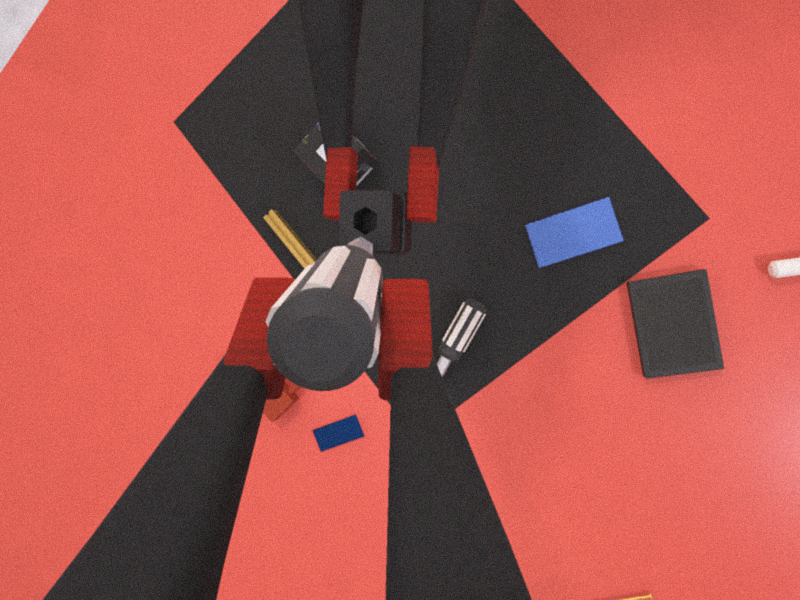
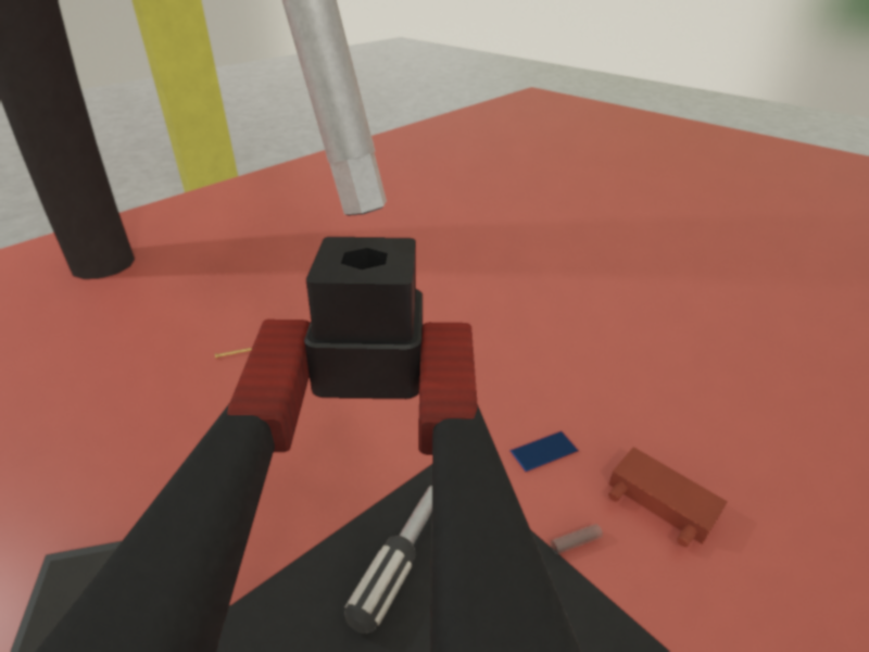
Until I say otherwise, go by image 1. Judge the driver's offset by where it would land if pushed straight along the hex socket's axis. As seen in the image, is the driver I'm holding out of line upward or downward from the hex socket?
downward

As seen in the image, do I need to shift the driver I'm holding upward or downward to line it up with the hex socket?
upward

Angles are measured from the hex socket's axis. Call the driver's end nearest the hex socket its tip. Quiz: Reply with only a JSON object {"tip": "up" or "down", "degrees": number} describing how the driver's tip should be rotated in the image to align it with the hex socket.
{"tip": "down", "degrees": 8.7}

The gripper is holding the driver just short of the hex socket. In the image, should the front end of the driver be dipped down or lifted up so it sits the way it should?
down

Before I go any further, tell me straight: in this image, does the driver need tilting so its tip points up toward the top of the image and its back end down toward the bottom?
No

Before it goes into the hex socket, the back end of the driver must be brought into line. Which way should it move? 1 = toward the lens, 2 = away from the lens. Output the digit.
2

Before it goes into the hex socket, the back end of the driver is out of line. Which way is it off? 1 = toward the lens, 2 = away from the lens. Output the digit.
1

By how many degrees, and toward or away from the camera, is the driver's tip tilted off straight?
13.9 degrees, away from the camera.
